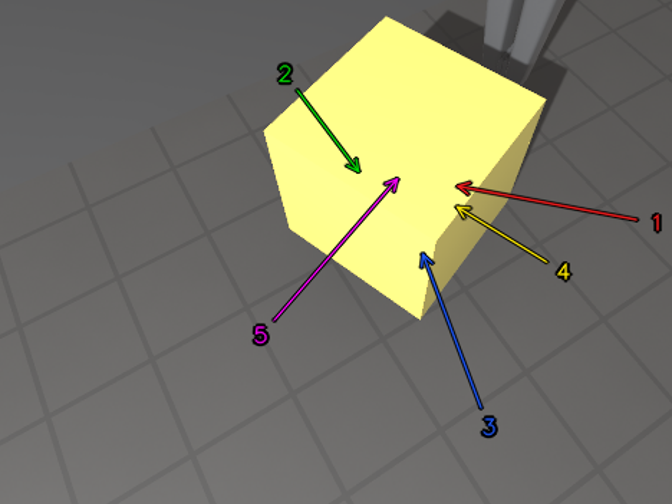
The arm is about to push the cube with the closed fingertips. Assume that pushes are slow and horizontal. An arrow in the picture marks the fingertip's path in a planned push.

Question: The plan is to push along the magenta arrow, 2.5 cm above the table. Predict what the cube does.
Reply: It slides along with almost no turn.
